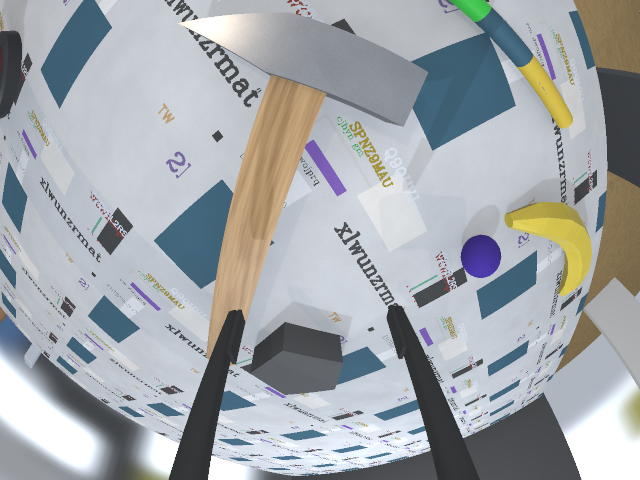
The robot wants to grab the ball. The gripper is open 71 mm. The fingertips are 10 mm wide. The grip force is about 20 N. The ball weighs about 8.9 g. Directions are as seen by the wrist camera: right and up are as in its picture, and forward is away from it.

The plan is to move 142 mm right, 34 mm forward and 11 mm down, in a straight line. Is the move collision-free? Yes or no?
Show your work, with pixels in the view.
Path of the gripper's tip: (315, 315) to (505, 302)
Height above the table: 54 mm to 35 mm
Nothing is in the way.
Answer: Yes

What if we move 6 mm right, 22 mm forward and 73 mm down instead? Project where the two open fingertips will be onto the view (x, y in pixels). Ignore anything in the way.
(272, 407) and (379, 402)

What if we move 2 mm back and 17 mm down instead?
(244, 348) and (386, 344)

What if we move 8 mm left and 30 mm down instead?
(234, 366) and (369, 365)

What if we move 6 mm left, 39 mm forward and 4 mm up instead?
(253, 291) and (363, 288)

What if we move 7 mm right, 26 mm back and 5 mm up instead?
(240, 322) and (419, 314)

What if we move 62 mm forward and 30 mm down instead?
(270, 330) and (364, 327)

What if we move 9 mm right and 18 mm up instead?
(260, 280) and (406, 274)

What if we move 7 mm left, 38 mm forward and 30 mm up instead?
(249, 251) and (362, 248)
